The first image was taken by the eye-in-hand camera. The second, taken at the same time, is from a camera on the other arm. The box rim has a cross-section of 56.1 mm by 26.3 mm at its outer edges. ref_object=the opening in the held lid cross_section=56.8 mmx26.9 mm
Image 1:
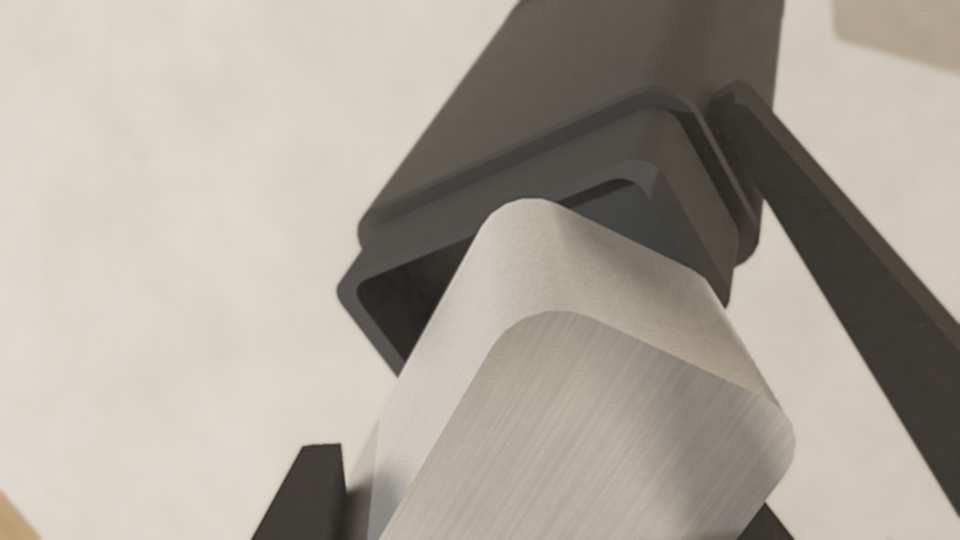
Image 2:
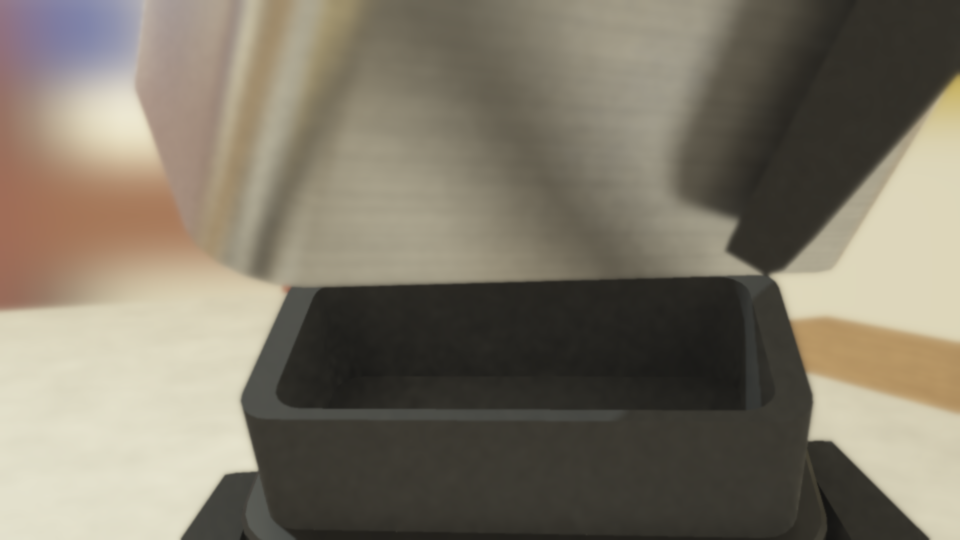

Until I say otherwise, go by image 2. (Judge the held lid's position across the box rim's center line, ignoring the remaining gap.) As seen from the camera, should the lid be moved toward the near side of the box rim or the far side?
far

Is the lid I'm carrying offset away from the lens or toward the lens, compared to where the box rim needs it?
It's offset toward the lens.

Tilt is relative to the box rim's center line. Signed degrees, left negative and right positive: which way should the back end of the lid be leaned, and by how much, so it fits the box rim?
-22°

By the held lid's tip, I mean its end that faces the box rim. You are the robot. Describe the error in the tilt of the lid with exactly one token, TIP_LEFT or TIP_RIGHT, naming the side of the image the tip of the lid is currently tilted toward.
TIP_LEFT

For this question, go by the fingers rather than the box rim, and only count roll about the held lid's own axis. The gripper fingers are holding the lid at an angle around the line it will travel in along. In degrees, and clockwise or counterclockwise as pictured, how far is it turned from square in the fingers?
29 degrees, clockwise

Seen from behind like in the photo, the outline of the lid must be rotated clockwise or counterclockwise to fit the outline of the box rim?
clockwise

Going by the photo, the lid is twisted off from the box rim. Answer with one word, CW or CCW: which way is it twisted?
CCW

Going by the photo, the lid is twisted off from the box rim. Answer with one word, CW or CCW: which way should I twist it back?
CW
